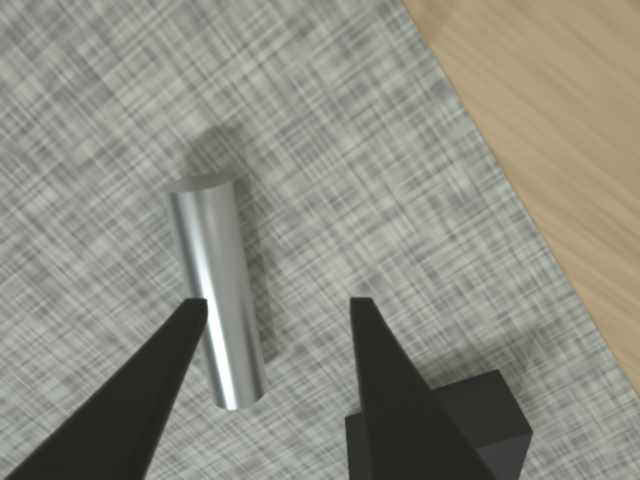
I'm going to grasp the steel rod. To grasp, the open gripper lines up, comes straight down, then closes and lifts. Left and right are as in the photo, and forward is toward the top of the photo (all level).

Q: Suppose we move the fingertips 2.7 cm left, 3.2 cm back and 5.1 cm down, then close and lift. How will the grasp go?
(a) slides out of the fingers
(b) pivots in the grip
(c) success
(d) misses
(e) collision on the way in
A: d
